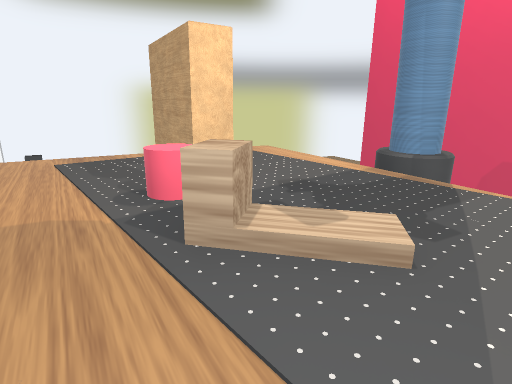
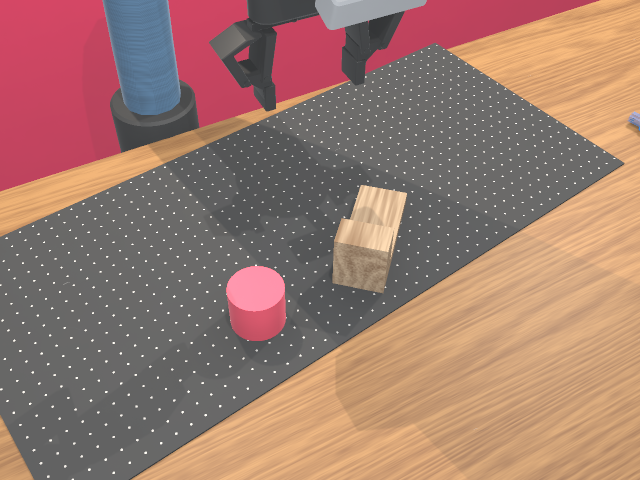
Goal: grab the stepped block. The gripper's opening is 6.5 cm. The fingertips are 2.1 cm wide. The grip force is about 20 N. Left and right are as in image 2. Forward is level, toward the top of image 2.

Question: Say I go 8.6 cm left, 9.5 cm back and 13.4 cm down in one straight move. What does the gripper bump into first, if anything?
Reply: The cylinder
